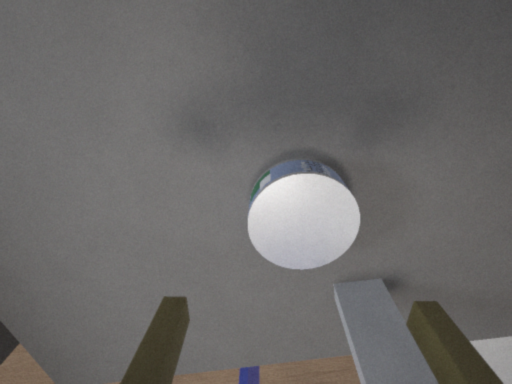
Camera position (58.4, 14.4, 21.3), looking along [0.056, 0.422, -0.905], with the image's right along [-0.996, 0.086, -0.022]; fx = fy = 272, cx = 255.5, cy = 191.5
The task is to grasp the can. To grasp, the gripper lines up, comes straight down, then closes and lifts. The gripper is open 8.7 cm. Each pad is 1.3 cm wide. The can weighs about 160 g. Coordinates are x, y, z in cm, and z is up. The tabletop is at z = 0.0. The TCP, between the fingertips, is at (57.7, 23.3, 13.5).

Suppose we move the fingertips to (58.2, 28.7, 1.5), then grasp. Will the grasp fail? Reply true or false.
true

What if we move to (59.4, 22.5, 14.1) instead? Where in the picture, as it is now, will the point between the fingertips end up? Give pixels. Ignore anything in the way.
(250, 310)

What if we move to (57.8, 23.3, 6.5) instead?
(283, 219)

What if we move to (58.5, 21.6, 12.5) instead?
(274, 261)

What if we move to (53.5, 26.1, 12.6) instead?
(388, 335)
